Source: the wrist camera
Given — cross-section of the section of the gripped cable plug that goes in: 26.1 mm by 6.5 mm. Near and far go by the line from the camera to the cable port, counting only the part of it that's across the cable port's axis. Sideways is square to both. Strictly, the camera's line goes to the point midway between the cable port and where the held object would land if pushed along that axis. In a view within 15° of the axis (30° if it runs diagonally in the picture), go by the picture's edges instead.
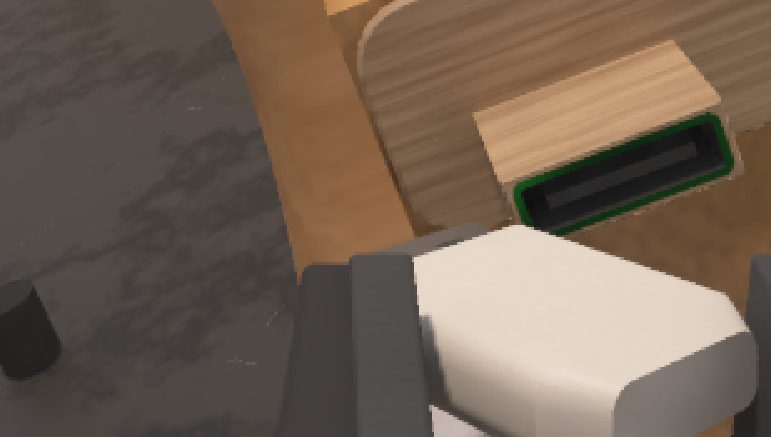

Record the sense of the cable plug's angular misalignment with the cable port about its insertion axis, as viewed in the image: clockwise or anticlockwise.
clockwise

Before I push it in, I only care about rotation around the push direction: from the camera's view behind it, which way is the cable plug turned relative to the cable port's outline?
Clockwise

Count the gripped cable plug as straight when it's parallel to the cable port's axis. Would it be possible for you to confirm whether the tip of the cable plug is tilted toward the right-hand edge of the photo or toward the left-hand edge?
It is tilted toward the left-hand edge.

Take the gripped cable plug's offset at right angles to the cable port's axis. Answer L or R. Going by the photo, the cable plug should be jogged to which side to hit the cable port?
R

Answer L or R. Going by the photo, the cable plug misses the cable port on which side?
L
